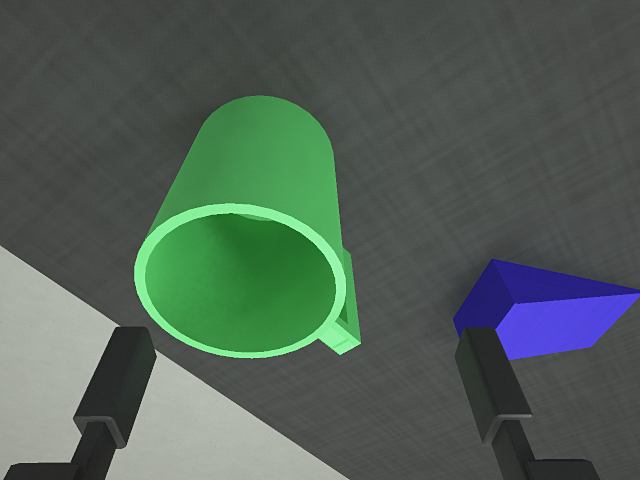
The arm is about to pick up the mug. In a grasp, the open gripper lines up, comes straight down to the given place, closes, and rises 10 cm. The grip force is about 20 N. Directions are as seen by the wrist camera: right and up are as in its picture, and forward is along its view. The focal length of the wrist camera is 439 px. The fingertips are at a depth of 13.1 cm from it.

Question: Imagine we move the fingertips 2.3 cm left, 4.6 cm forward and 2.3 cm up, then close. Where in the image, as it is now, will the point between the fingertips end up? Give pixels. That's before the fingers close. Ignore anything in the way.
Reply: (253, 260)

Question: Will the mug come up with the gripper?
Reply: Yes

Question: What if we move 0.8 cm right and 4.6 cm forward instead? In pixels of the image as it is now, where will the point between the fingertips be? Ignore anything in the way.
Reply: (330, 315)
